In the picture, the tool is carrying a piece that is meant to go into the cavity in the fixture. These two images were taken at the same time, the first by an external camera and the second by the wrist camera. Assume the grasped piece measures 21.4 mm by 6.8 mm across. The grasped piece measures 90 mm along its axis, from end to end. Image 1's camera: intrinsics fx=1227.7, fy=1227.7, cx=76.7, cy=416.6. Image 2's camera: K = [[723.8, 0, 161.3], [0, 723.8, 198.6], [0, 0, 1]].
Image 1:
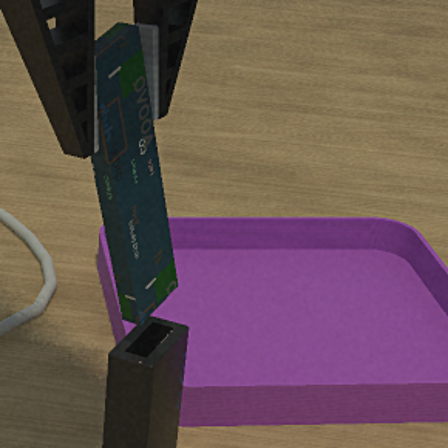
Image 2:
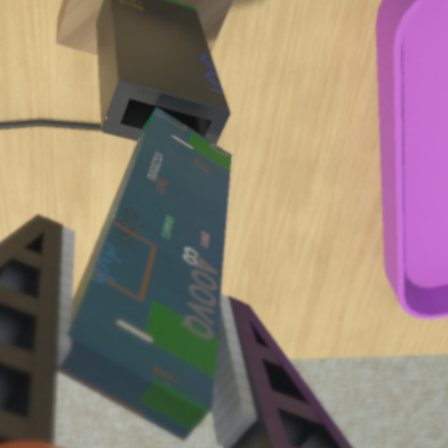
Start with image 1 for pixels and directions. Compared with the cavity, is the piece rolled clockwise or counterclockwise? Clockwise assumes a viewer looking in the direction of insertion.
clockwise
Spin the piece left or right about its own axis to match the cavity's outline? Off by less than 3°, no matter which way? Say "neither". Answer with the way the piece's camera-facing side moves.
right
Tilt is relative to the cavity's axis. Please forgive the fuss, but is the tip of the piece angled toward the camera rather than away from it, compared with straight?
No
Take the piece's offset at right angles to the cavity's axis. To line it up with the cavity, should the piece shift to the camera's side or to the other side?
the camera's side
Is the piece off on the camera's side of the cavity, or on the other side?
the other side
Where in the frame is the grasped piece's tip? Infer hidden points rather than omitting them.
(150, 304)
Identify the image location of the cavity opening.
(149, 339)
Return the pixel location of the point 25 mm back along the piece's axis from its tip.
(139, 239)
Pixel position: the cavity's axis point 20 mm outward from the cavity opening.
(154, 282)
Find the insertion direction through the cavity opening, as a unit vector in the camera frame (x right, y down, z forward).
[-0.04, 0.84, 0.55]
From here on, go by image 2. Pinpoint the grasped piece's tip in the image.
(187, 141)
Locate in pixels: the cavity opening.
(166, 122)
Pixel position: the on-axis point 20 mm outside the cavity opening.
(174, 166)
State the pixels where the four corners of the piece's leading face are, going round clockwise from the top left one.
(157, 109), (229, 154), (215, 172), (144, 128)
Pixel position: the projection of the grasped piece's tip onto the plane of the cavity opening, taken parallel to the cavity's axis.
(182, 119)
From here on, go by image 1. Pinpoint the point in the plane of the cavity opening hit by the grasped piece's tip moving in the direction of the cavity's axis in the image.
(148, 333)
